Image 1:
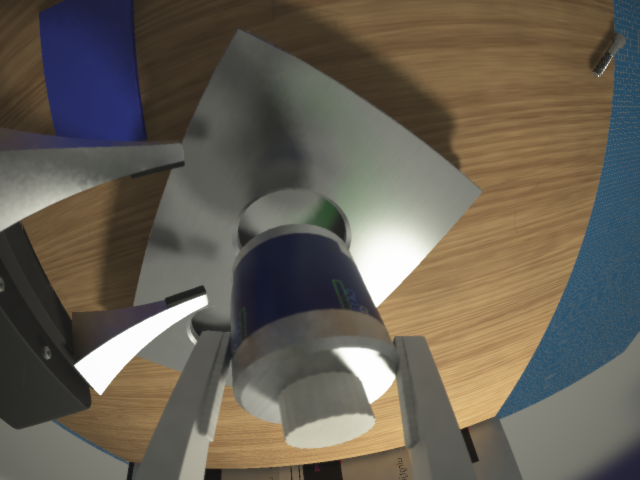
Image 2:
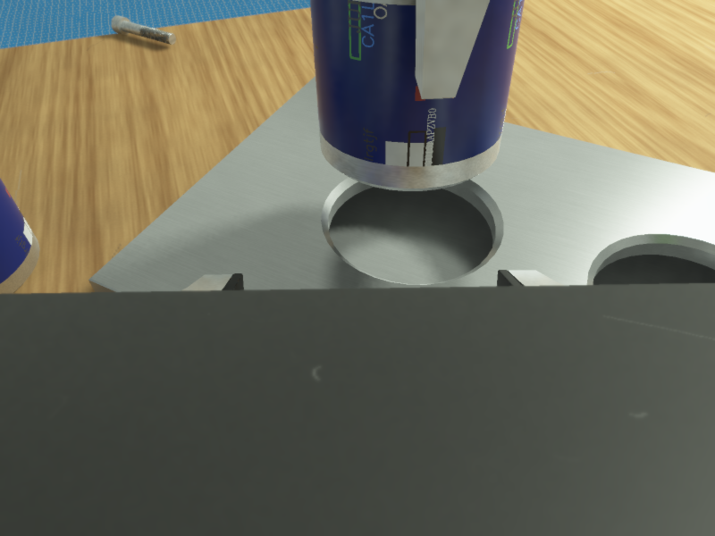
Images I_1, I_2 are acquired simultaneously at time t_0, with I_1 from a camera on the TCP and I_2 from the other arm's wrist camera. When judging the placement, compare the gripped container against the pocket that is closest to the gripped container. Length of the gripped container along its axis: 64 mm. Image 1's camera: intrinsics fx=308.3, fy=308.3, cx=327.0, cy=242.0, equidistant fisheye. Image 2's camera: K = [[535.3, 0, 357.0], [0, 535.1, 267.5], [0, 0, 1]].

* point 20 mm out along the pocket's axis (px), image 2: (417, 162)
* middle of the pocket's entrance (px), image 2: (411, 216)
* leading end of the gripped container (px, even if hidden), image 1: (292, 273)
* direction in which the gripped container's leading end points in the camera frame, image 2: [0.02, 0.76, 0.65]
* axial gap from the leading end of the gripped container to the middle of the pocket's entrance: 24.7 mm
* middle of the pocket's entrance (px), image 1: (291, 242)
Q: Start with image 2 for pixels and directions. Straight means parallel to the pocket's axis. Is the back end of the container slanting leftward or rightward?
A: It slants leftward.
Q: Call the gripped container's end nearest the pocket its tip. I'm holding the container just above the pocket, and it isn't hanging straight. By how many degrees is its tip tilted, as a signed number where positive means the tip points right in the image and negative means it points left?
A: 2°
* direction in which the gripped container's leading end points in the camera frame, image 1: [-0.22, -0.56, 0.79]
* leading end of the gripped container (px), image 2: (408, 148)
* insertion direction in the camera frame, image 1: [-0.11, -0.58, 0.81]
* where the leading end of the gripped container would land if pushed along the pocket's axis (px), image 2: (402, 217)
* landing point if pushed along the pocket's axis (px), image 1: (291, 237)
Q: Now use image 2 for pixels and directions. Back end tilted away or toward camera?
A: away
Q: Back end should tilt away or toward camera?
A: toward
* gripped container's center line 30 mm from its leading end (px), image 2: (413, 31)
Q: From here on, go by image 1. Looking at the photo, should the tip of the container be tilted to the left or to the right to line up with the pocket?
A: To the right.
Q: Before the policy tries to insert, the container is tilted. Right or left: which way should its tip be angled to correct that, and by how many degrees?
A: Right, 7 degrees
